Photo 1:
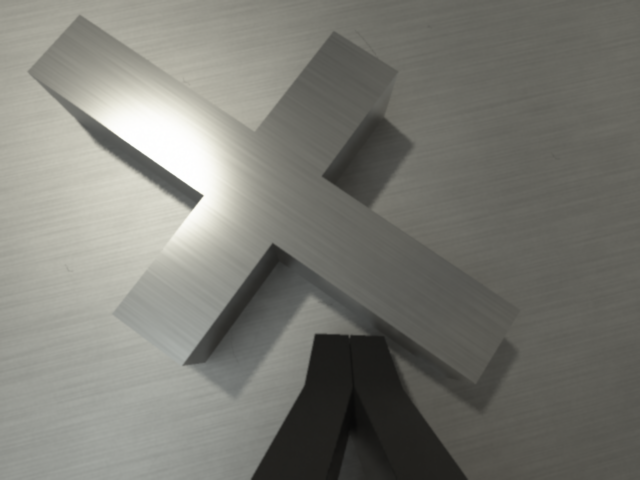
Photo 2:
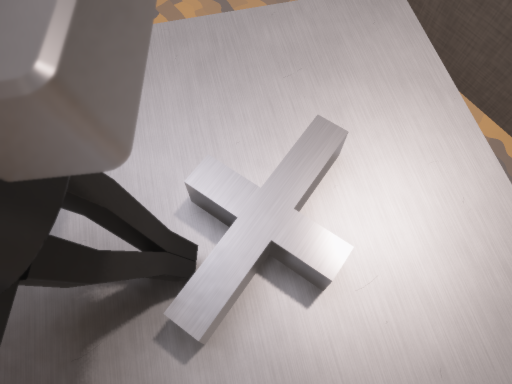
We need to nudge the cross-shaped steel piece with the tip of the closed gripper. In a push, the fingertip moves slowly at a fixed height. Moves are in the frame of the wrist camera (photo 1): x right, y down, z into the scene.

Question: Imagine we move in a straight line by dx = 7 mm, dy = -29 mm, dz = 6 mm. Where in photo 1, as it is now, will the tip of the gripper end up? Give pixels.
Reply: (372, 250)

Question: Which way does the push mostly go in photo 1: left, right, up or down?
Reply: up

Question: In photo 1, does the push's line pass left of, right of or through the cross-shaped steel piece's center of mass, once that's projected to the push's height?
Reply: Right of it

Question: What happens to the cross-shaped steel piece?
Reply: It slides, and turns counterclockwise by about 20° (seen from above).

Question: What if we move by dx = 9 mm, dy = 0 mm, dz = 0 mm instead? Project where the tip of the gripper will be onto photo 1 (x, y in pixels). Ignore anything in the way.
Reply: (379, 359)

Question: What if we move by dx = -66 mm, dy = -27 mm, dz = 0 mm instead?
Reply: (100, 255)
